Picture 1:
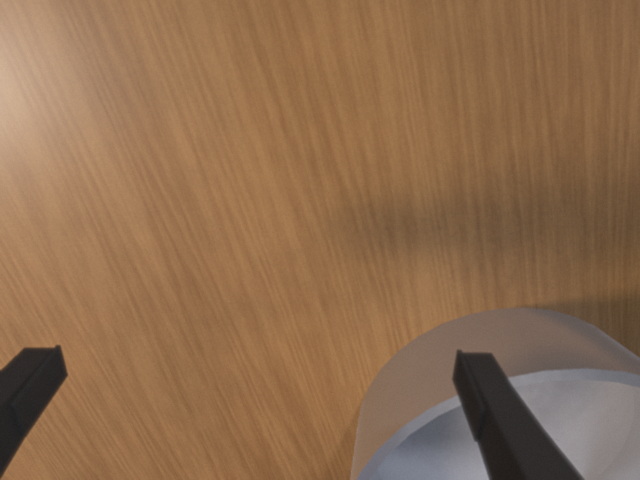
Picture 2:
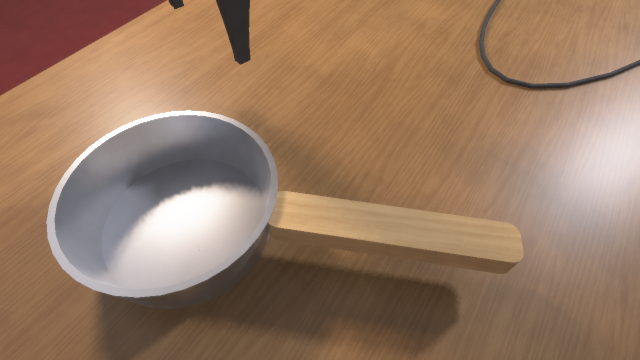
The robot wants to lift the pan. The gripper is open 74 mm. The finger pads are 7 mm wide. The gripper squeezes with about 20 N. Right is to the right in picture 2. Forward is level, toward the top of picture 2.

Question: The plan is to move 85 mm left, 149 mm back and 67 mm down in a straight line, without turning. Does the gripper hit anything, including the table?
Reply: Yes.
